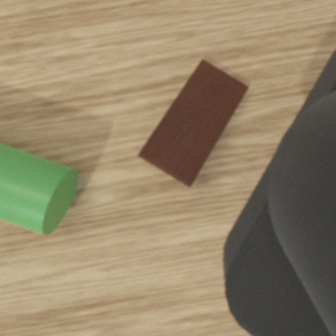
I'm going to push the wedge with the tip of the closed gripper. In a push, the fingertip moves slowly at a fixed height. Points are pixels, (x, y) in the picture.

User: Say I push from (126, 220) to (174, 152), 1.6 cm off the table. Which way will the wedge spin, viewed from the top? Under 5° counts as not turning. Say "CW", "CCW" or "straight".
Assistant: straight
